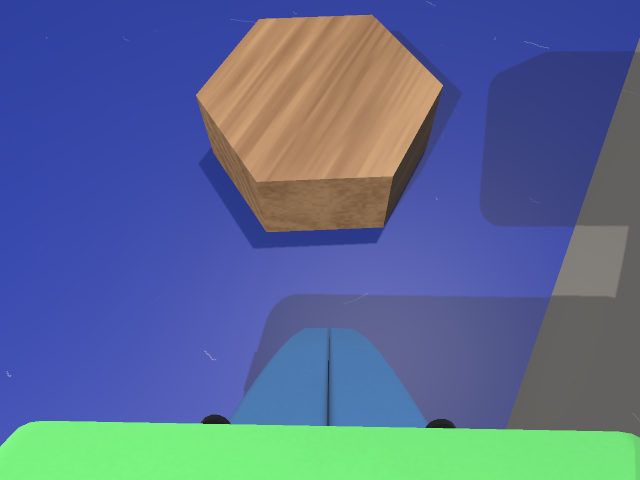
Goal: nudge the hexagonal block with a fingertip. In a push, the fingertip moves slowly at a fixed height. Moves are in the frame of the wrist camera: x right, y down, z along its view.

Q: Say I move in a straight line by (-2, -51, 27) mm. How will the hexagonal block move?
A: It slides along with almost no turn.

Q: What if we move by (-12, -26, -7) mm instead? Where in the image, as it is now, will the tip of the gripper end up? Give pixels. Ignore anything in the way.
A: (284, 241)
